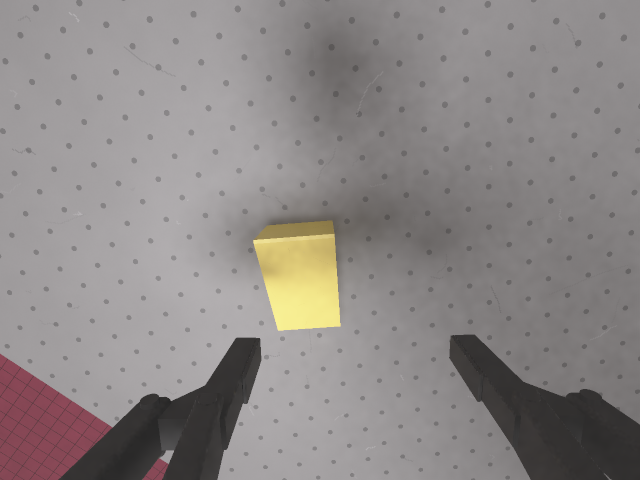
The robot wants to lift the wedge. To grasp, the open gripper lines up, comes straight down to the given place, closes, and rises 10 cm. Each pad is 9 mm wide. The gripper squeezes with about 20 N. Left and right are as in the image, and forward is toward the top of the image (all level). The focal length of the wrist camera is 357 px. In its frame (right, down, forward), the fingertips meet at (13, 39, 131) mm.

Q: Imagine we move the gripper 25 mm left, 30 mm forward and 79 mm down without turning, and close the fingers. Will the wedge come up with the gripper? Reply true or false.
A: true

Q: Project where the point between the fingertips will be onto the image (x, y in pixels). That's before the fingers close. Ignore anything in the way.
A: (299, 229)

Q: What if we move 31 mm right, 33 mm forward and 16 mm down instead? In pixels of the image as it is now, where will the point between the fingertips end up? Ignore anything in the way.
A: (432, 249)

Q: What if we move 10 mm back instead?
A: (354, 372)

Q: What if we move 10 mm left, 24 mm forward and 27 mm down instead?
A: (327, 264)

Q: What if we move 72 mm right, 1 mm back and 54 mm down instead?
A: (485, 297)
